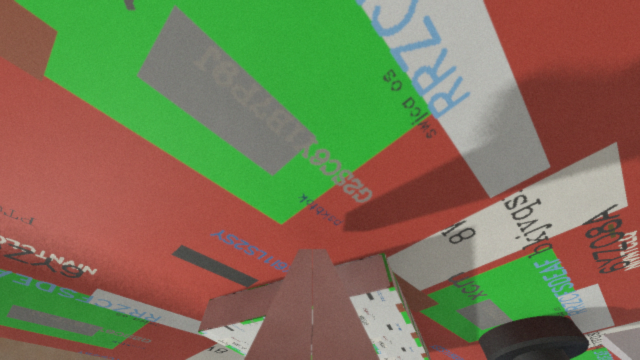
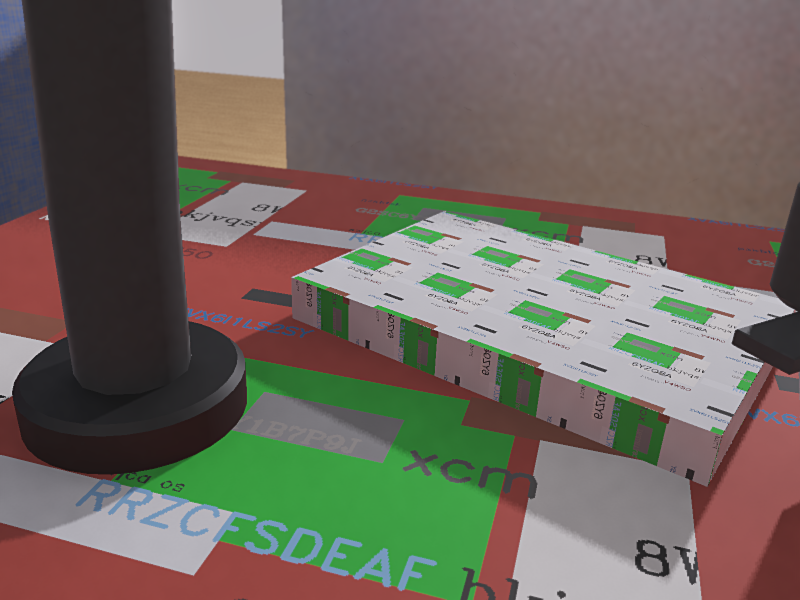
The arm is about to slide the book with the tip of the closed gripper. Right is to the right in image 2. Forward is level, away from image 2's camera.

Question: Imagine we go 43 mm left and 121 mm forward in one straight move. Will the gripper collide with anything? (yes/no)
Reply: yes
